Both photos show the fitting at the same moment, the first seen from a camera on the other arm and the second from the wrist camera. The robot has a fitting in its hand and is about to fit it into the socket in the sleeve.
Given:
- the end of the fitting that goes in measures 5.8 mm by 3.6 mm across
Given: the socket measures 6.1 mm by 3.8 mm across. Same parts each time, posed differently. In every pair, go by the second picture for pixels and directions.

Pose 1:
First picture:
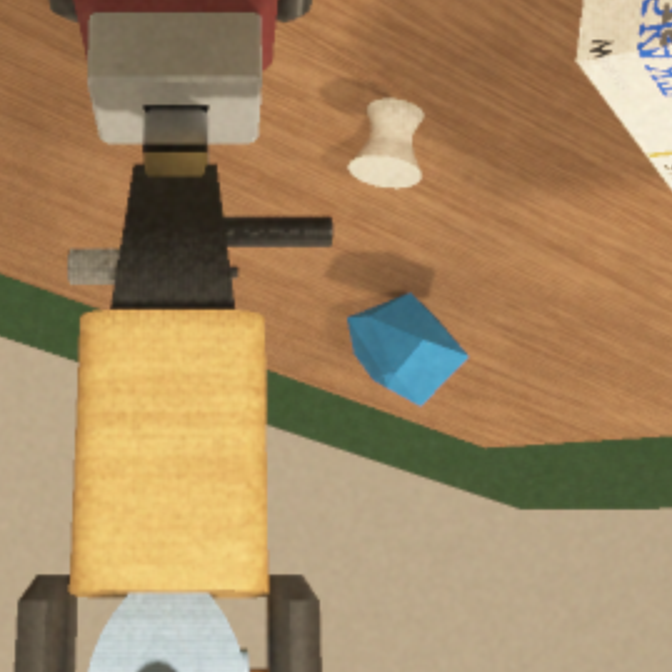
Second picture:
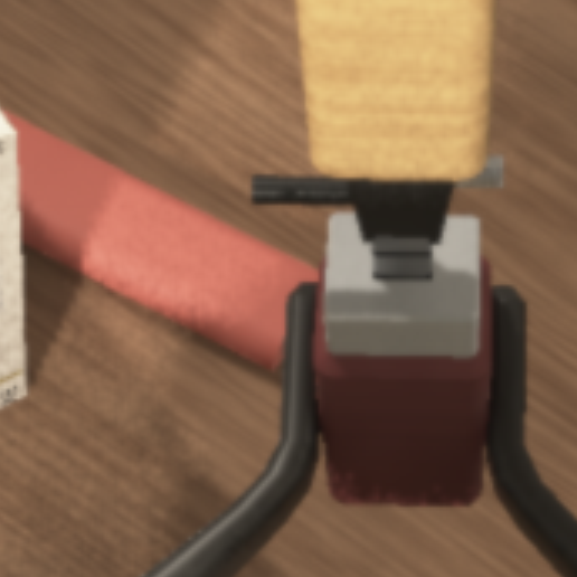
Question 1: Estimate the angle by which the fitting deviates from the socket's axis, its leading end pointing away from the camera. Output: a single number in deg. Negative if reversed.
0
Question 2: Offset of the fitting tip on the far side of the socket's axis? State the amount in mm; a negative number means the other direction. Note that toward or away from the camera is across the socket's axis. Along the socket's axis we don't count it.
0
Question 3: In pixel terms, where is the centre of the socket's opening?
(403, 264)
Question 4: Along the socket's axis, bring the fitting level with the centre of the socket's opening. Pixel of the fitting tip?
(403, 264)

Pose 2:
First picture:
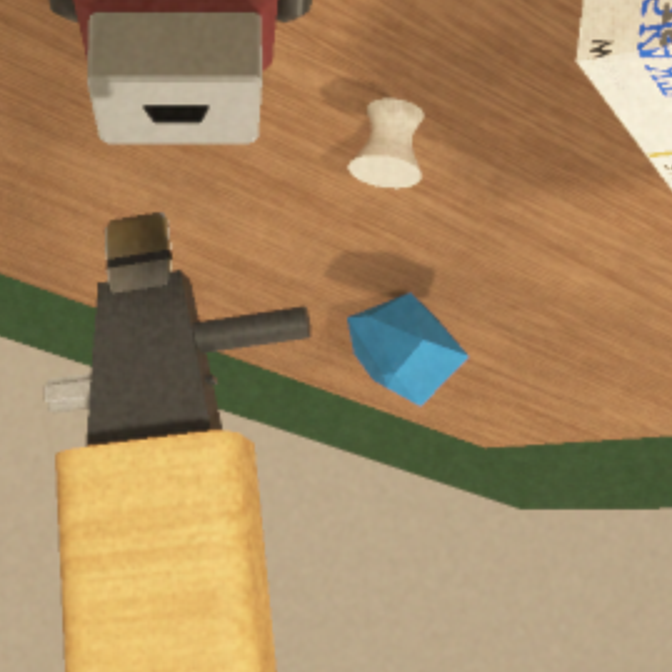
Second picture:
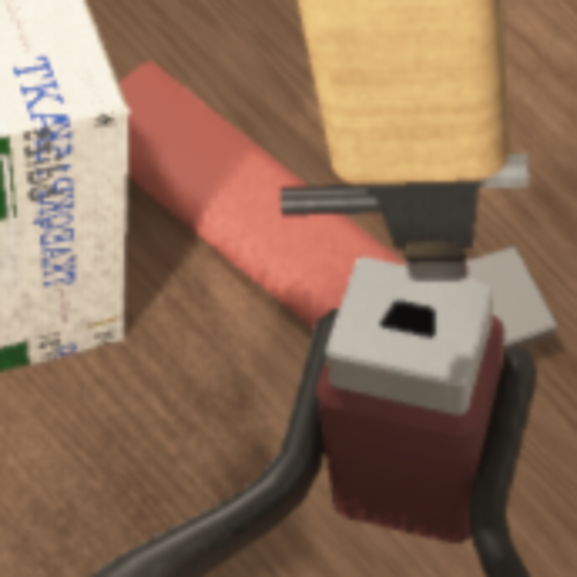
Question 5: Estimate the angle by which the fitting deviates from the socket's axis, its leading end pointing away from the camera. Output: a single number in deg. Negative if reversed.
-3
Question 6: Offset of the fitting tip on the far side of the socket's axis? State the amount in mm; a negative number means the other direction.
-1
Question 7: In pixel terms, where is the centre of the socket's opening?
(410, 318)
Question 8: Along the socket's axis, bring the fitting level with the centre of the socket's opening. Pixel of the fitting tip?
(438, 325)

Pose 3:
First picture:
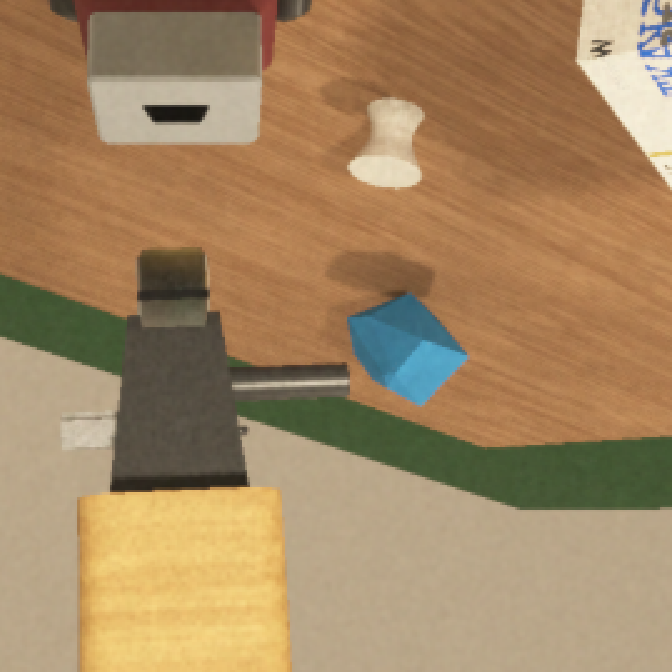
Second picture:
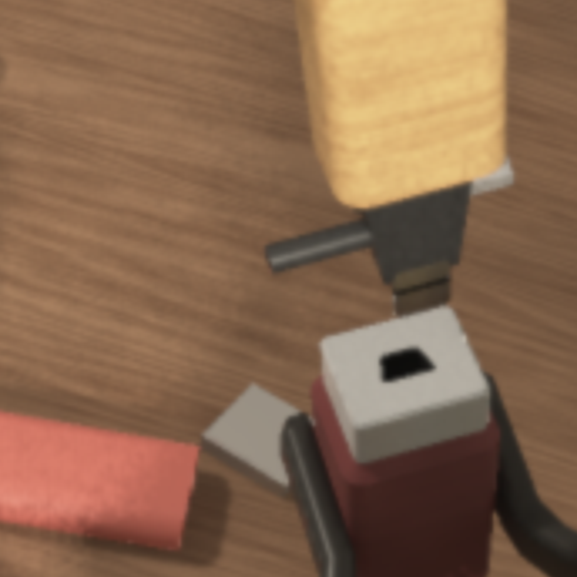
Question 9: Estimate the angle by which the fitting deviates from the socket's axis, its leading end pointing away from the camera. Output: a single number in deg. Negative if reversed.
0
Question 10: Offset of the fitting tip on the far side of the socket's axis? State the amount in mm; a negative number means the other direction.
-4
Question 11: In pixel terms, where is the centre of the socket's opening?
(404, 363)
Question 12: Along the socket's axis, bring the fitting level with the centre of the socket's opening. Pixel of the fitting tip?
(418, 395)
